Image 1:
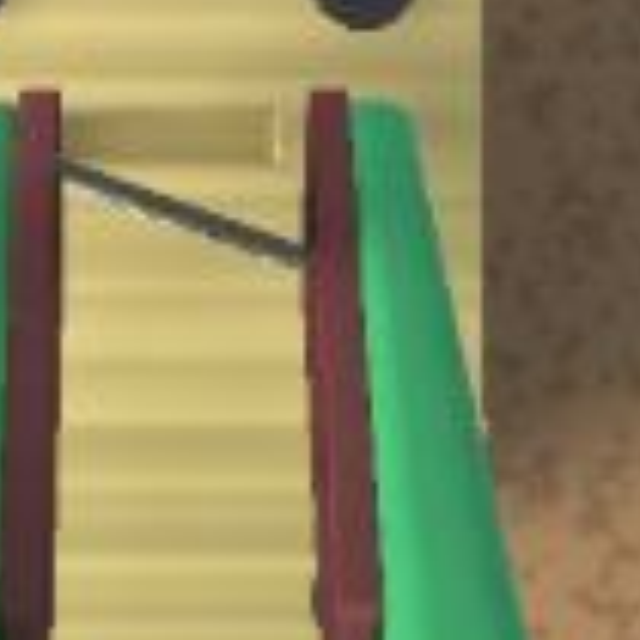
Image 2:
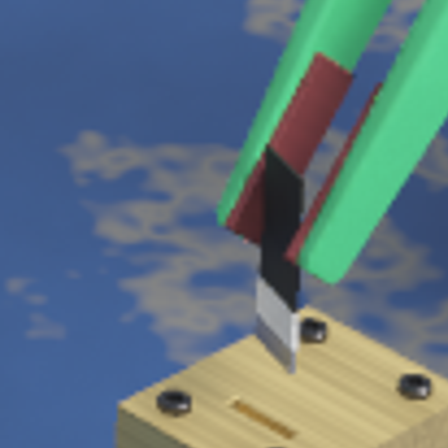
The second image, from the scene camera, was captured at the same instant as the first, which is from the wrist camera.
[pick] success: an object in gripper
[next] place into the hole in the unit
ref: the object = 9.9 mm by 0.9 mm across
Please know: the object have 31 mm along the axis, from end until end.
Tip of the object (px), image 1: (187, 220)
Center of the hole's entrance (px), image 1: (152, 136)
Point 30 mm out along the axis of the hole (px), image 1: (152, 129)
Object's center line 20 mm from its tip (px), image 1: (183, 213)
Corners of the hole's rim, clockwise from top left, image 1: (31, 114), (274, 114), (274, 159), (31, 159)
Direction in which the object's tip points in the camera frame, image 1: [0.02, 0.05, 1.00]
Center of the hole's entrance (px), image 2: (262, 417)
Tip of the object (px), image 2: (275, 355)
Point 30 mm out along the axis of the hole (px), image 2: (273, 228)
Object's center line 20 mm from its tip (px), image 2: (281, 231)
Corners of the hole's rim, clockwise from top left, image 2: (226, 403), (237, 397), (298, 432), (288, 437)
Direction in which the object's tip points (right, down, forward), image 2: [0.04, 0.91, 0.41]
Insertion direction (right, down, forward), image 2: [0.02, 0.92, 0.38]
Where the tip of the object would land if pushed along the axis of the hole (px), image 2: (272, 403)
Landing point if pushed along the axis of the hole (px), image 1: (185, 217)
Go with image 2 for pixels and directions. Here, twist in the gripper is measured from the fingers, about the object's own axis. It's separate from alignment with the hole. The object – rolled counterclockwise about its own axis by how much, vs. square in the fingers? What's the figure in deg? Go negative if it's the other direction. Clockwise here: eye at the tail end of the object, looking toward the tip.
-20
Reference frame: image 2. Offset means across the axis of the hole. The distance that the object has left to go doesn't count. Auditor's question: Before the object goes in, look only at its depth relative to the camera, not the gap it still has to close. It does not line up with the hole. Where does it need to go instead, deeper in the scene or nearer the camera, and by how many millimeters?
Nearer the camera, 3.8 mm
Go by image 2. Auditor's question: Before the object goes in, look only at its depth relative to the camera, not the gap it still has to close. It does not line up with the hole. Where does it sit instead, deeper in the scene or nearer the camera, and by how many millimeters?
Deeper in the scene, 3.8 mm
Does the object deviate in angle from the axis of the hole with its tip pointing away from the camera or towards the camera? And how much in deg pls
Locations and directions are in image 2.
2° away
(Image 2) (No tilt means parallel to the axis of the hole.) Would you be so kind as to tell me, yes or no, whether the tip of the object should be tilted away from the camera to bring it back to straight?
No
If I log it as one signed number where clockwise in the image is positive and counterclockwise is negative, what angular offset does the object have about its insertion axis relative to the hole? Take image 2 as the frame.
20°
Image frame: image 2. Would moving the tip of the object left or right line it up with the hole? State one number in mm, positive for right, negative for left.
-1.2
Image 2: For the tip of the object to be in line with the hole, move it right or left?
Left
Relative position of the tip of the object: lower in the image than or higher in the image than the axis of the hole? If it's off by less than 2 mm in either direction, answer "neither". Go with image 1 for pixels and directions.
Lower
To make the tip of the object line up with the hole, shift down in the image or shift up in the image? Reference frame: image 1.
Up
